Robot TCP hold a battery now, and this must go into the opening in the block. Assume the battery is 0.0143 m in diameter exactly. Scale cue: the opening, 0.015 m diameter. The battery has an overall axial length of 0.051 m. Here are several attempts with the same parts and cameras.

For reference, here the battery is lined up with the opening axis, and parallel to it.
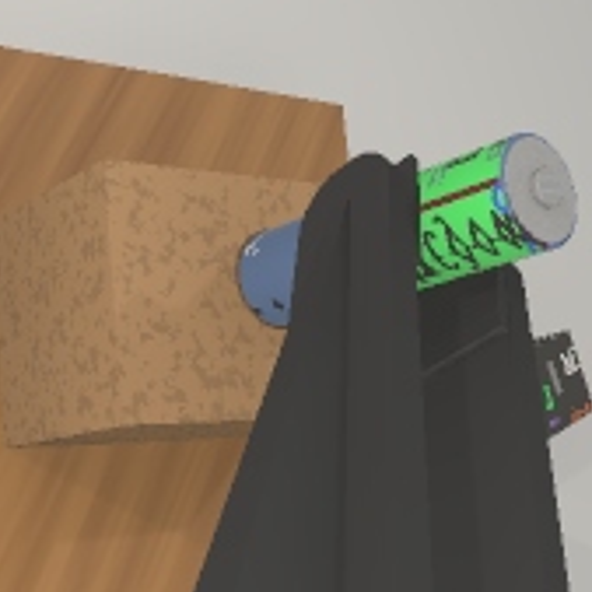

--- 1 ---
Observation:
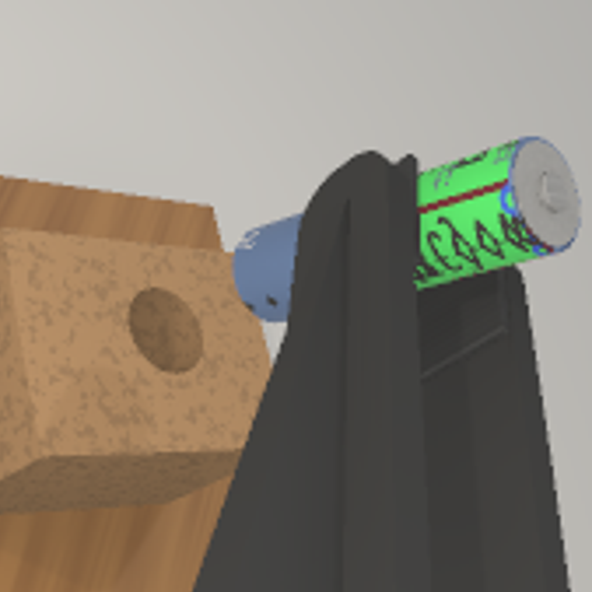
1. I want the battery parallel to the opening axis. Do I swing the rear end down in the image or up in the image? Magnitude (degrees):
11° up

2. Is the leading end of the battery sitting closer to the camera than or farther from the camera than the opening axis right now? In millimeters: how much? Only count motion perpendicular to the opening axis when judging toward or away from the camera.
2 mm closer

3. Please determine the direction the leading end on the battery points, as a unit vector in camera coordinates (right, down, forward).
[-0.72, 0.25, 0.65]

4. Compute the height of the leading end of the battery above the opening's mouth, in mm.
26

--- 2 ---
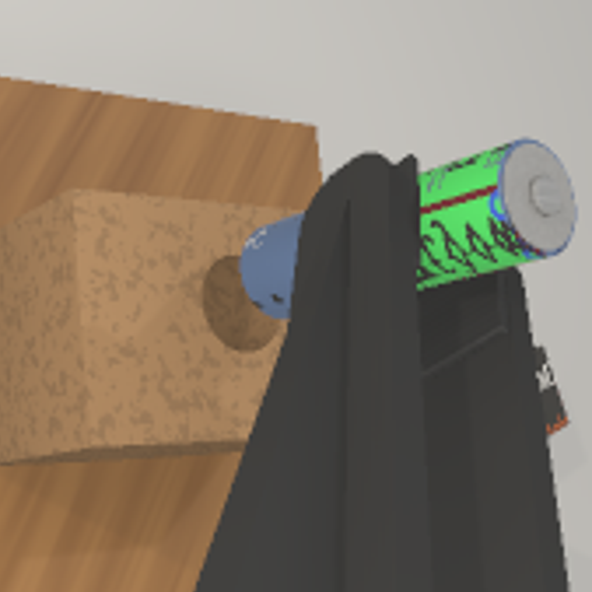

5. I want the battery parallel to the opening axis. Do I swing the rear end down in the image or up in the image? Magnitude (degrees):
2° up

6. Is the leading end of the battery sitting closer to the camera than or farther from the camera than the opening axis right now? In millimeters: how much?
2 mm farther

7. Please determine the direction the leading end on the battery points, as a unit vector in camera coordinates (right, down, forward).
[-0.67, 0.24, 0.70]

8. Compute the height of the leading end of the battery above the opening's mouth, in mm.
7

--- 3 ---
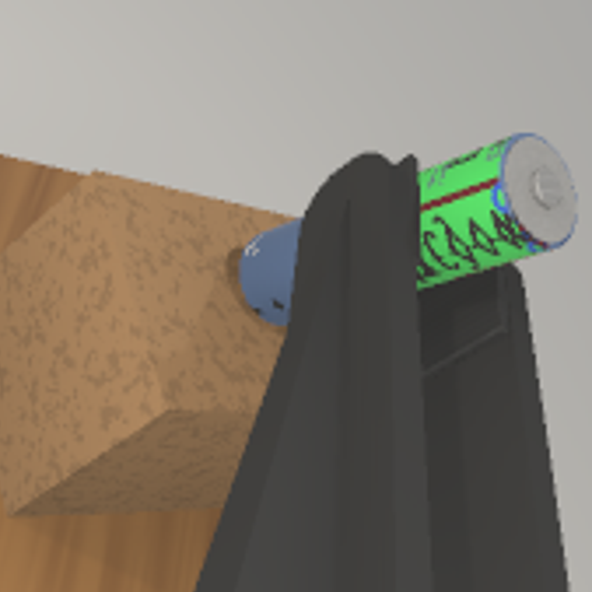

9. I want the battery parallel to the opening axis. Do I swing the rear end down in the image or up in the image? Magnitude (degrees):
11° up

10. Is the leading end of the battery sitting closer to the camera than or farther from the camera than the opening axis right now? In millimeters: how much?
0 mm

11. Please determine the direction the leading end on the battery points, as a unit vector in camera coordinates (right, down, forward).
[-0.68, 0.27, 0.68]

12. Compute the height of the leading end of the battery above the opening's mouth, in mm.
3

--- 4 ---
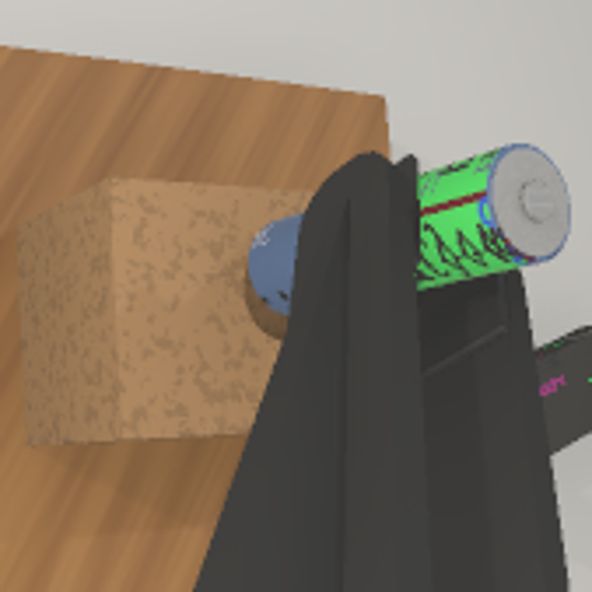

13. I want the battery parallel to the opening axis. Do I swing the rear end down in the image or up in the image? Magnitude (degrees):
1° up

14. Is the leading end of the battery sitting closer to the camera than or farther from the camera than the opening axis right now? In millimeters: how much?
1 mm farther

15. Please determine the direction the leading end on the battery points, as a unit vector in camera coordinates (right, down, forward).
[-0.63, 0.21, 0.75]

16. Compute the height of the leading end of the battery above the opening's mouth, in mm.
0

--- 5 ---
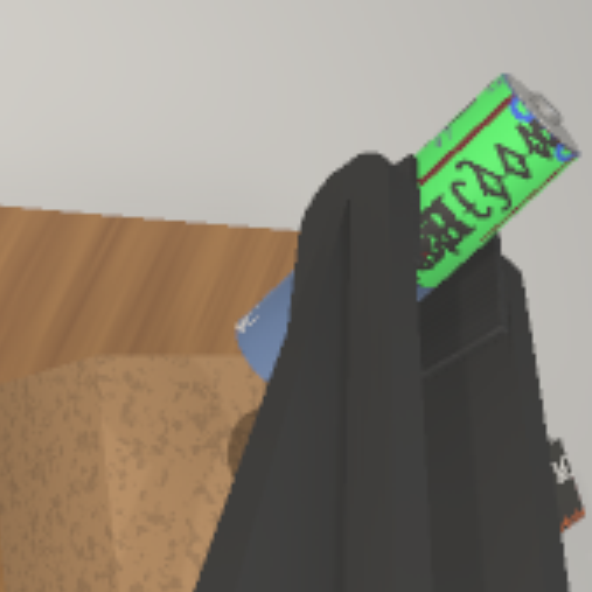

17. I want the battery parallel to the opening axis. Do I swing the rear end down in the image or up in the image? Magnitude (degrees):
27° down

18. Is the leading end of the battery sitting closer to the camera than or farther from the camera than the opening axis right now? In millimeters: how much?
7 mm closer

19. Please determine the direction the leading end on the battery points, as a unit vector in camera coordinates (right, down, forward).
[-0.70, 0.67, 0.26]

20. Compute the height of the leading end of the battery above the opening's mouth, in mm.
14

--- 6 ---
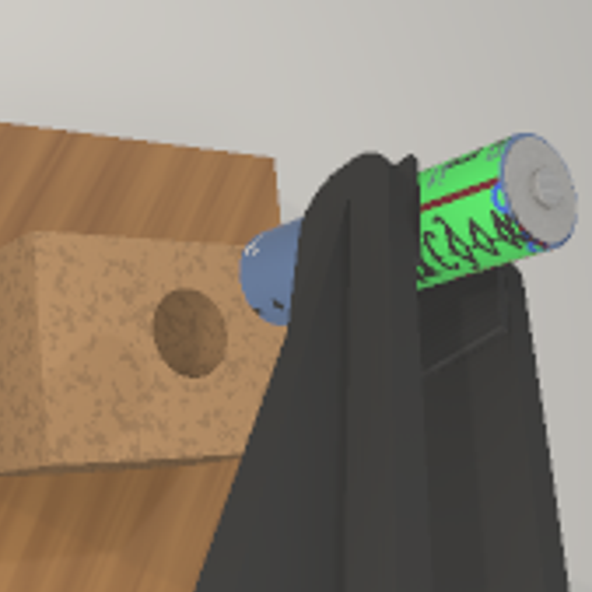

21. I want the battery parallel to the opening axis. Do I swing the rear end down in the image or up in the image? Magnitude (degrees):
0°

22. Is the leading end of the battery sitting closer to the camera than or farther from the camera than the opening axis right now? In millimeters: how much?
1 mm closer

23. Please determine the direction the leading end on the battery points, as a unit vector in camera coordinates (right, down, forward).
[-0.68, 0.27, 0.68]

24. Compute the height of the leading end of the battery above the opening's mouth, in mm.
27

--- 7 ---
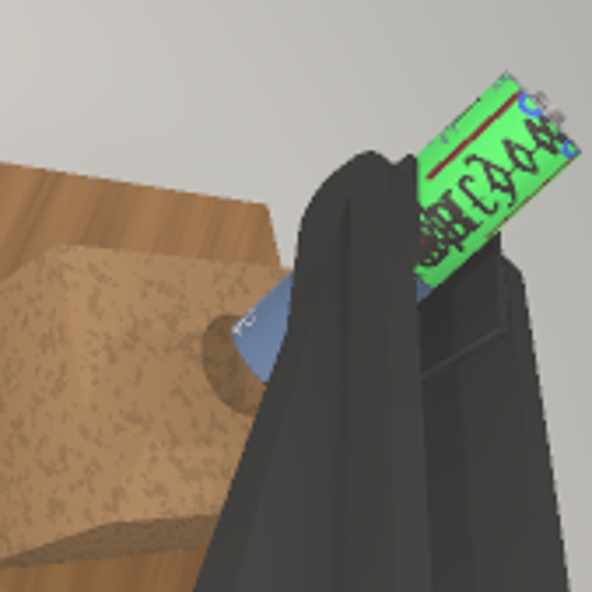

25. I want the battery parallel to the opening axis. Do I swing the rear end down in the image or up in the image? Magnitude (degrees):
16° down

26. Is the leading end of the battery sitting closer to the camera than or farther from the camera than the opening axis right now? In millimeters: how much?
1 mm closer

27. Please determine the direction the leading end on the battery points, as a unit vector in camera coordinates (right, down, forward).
[-0.72, 0.67, 0.16]

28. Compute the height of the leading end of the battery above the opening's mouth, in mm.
6
